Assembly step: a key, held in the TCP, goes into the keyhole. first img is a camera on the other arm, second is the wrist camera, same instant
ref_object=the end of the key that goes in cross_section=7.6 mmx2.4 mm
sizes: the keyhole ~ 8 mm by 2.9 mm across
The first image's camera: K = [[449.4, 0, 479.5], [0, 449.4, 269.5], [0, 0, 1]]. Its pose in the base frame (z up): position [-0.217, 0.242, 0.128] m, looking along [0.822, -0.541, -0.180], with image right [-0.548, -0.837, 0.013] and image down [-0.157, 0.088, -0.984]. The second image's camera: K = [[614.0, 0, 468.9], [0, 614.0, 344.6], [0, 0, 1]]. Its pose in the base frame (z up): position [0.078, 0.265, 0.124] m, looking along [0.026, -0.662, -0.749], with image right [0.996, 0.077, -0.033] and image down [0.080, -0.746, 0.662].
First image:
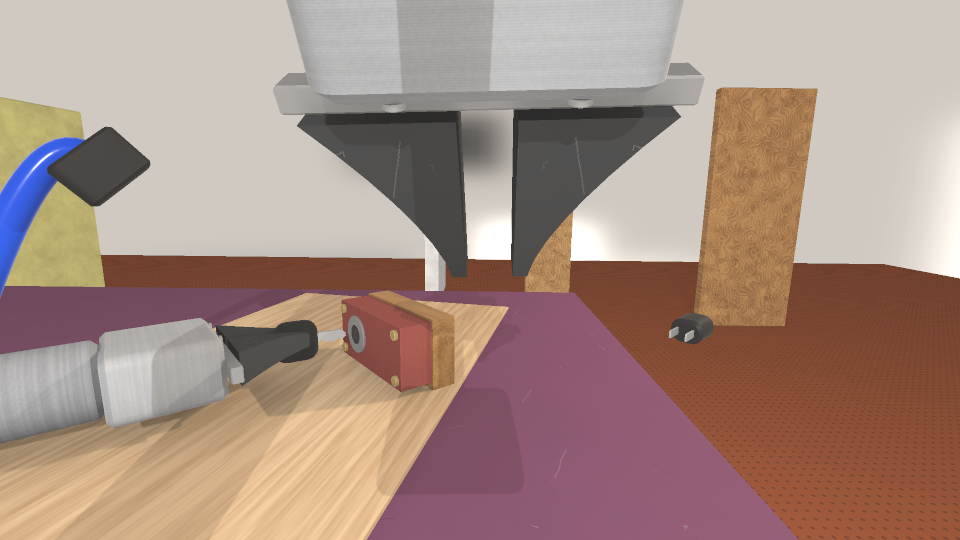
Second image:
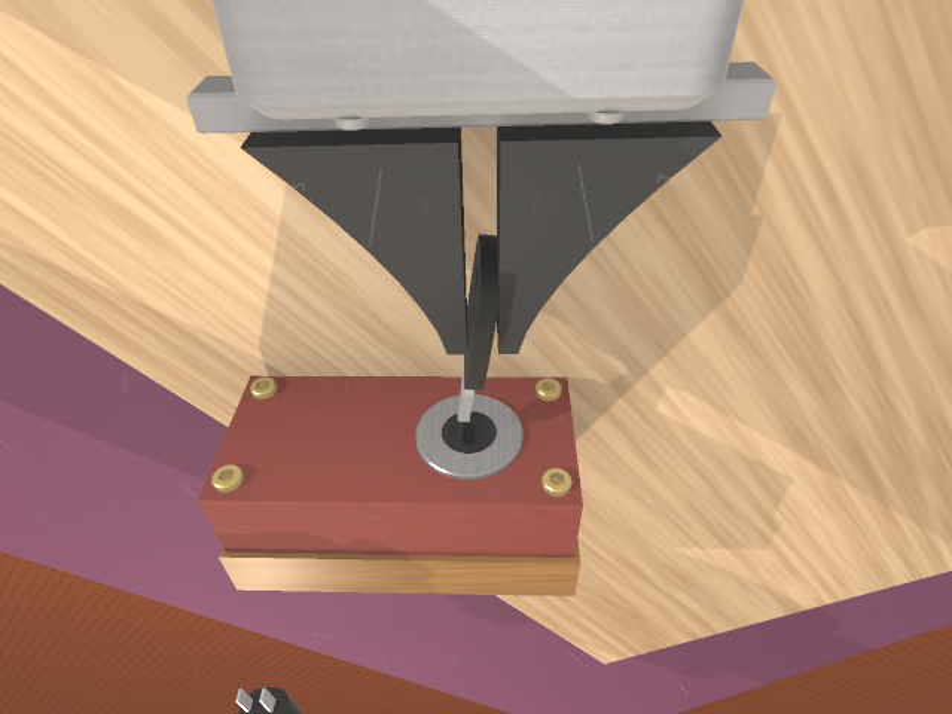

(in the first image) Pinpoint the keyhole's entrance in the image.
(355, 334)
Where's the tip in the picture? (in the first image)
(345, 333)
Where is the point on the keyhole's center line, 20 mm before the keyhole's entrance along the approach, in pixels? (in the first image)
(327, 340)
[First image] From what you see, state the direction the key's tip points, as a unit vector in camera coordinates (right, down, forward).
[0.86, -0.08, 0.51]
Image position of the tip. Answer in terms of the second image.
(462, 418)
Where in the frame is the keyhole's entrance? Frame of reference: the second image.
(469, 431)
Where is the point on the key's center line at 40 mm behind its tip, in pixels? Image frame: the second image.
(485, 278)
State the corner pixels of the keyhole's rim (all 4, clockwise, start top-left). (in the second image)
(463, 419), (475, 419), (474, 444), (462, 444)
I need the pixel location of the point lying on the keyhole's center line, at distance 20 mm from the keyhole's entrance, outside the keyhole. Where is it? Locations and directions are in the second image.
(466, 373)
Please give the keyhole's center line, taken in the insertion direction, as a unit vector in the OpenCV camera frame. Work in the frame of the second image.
[0.03, 0.75, 0.66]
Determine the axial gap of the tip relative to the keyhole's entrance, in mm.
7.8 mm
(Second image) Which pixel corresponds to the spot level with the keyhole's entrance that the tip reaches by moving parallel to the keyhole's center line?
(463, 439)
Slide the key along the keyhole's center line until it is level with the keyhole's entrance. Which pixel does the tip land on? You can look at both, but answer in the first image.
(355, 331)
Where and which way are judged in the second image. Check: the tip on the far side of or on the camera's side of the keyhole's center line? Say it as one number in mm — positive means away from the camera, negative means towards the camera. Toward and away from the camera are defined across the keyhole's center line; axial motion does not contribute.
-2.4
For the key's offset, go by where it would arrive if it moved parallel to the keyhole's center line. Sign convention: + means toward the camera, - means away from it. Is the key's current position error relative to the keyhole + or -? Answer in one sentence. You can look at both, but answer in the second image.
The error is +.
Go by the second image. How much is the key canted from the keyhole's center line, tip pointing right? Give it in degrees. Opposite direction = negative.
-8
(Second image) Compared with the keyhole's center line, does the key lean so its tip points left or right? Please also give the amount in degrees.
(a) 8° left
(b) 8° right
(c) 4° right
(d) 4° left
a
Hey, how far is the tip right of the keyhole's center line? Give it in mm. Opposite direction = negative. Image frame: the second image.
-1.4
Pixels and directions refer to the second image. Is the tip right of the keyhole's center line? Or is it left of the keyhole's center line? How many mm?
Left, 1.4 mm
